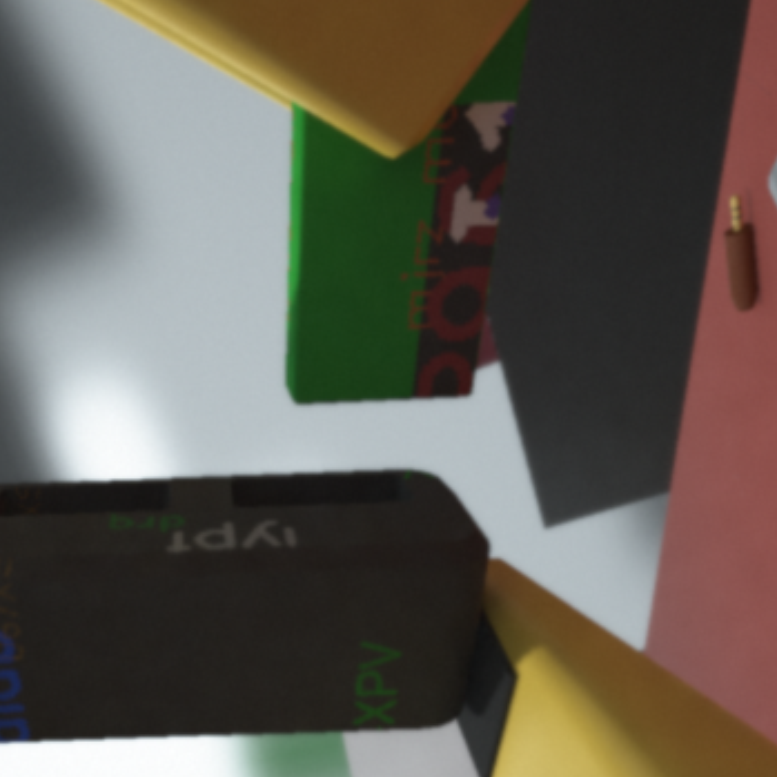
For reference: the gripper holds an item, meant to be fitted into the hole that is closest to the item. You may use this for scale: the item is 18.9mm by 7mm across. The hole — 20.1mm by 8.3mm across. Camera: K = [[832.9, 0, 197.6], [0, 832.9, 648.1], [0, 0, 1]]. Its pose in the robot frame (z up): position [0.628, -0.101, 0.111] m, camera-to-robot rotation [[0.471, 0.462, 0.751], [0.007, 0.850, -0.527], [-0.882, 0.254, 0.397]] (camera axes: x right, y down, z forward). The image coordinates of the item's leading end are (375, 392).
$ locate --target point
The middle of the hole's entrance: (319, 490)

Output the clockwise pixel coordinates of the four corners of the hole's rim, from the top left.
(229, 480), (399, 474), (416, 501), (233, 507)
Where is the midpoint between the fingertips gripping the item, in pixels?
(444, 71)
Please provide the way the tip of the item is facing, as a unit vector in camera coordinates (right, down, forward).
[0.03, 0.83, 0.56]
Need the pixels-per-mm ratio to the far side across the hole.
3.3
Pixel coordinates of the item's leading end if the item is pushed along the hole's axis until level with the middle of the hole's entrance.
(367, 488)
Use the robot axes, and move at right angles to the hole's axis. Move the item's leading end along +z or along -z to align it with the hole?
+z
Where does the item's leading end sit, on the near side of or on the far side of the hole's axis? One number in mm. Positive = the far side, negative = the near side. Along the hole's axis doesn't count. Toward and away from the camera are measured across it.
0.9
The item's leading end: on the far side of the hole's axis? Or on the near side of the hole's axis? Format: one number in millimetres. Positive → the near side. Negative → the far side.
-0.9
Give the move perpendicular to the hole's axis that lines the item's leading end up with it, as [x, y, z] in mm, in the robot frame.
[-2.5, 0.0, 4.9]
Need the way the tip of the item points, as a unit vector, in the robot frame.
[0.82, 0.41, 0.40]
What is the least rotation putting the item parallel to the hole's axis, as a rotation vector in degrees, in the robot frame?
[-1, 0, 1]
